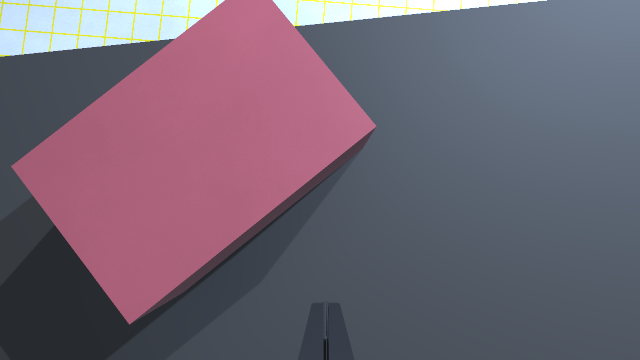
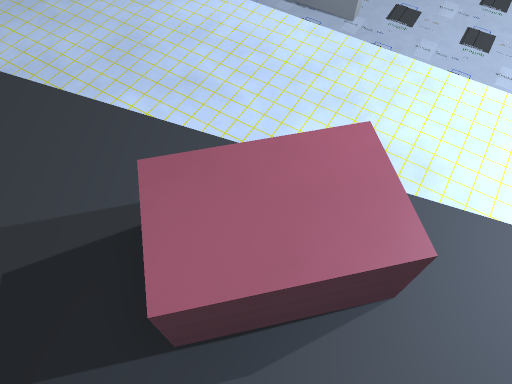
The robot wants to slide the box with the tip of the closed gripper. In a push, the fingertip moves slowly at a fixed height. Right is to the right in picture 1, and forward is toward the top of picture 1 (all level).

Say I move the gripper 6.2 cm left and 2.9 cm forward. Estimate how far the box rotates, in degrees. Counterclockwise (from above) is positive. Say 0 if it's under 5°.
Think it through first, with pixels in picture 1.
The push goes from [325, 311] to [172, 238].
In picture 1, it goes mostly left.
The center of mass is at [214, 156]. Projected to the push's height, it's at [196, 148].
The push's line passes below the center of mass.
Pushing left, below the center of mass, turns it clockwise.
Answer: -17
